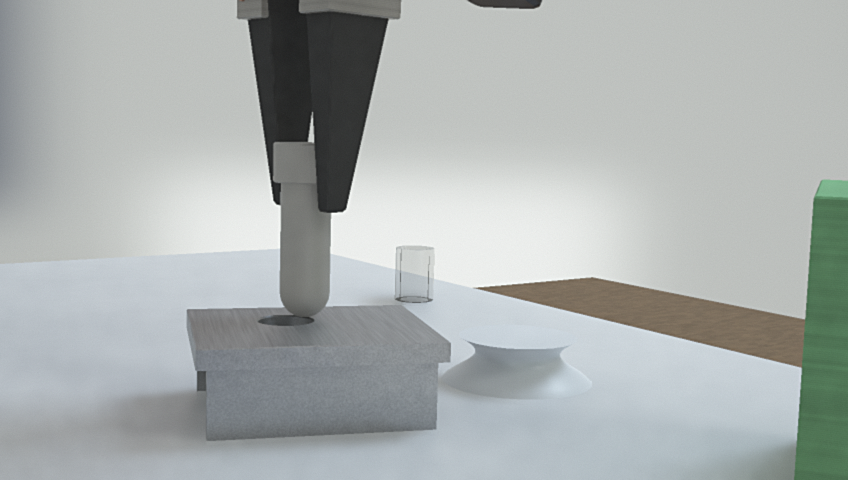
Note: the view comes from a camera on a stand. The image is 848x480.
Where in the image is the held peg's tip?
(304, 316)
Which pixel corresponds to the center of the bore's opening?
(285, 320)
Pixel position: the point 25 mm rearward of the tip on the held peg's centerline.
(305, 246)
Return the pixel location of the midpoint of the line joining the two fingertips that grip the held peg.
(308, 208)
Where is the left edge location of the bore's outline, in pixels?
(257, 320)
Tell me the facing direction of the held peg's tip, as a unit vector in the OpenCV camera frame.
[-0.03, 0.99, 0.11]
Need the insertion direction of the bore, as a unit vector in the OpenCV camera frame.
[-0.03, 0.99, 0.12]
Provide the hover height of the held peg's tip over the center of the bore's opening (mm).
0.2
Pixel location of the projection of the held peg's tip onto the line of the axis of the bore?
(285, 319)
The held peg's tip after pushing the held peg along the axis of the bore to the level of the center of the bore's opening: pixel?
(304, 316)
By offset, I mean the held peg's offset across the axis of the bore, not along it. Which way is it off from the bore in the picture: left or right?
Right
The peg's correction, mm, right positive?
-6.6 mm
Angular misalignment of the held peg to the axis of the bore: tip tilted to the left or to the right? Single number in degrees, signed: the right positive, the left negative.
-0.1
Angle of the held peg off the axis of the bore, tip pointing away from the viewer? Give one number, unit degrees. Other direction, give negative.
-0.1
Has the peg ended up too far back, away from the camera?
Yes
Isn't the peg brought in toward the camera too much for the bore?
No
